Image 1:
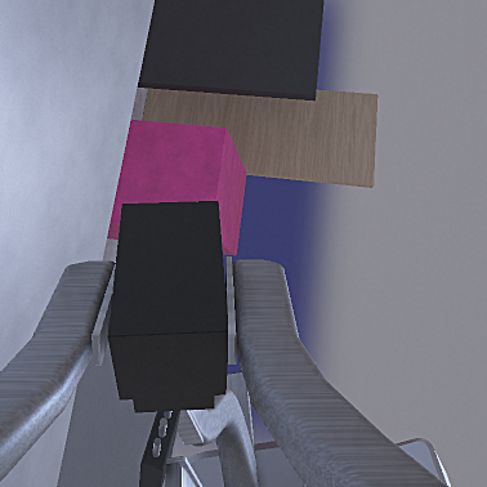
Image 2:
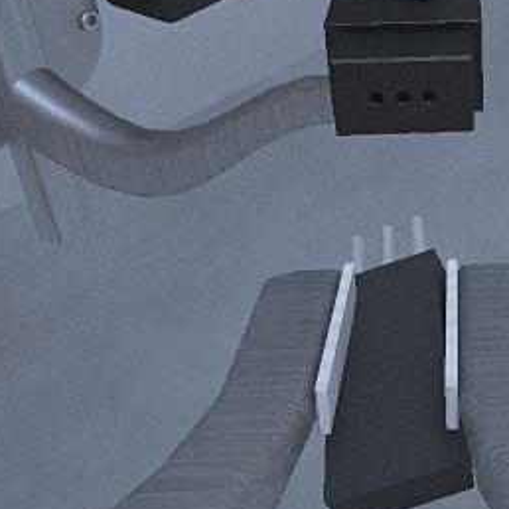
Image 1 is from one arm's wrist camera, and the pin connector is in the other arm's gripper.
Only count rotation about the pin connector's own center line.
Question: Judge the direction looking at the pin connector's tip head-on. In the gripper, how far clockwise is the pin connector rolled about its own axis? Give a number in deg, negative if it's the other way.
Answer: +17
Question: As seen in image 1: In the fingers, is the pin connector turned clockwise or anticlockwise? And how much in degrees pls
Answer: 17° clockwise
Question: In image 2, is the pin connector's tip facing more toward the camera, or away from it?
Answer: Away
